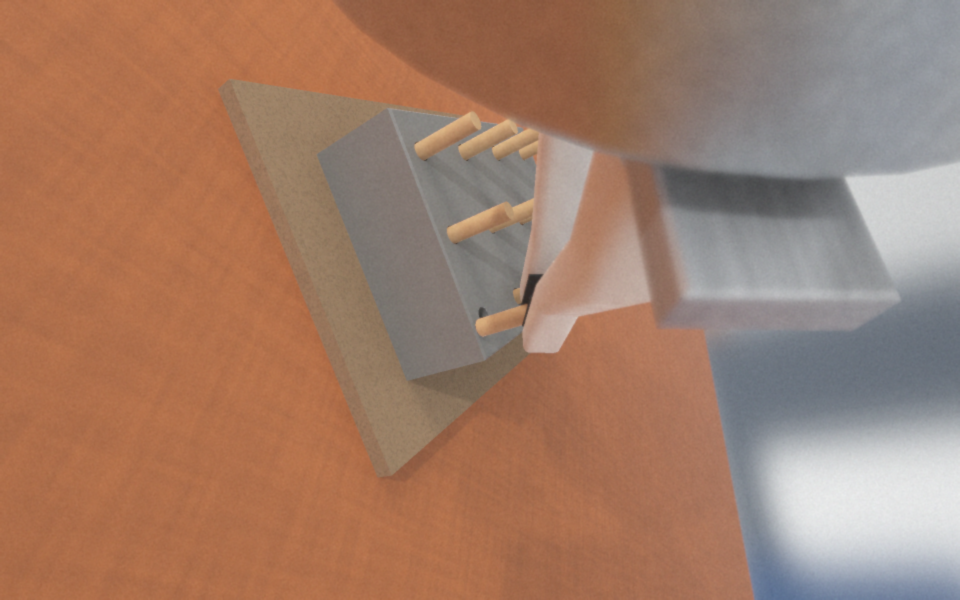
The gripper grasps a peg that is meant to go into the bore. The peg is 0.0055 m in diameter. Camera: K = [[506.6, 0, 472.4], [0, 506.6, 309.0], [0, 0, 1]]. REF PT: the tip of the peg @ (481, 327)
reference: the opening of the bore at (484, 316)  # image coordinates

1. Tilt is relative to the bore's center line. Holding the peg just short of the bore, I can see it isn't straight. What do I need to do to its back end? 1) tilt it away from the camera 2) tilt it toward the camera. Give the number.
1
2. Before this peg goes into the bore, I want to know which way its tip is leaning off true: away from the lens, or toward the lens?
Away from the lens
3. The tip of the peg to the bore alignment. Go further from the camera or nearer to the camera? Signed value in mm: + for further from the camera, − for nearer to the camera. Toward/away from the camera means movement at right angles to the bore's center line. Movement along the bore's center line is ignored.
6.7
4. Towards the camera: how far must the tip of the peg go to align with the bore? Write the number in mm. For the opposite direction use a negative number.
-6.7
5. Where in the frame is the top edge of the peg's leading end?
(478, 319)
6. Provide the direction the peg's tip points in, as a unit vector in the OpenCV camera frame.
[-0.78, 0.26, 0.57]
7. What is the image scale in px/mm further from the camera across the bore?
1.6
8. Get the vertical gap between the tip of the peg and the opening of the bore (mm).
1.7
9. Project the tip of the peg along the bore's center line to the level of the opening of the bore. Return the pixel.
(476, 329)
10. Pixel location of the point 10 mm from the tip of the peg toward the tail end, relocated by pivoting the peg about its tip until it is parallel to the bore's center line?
(509, 319)
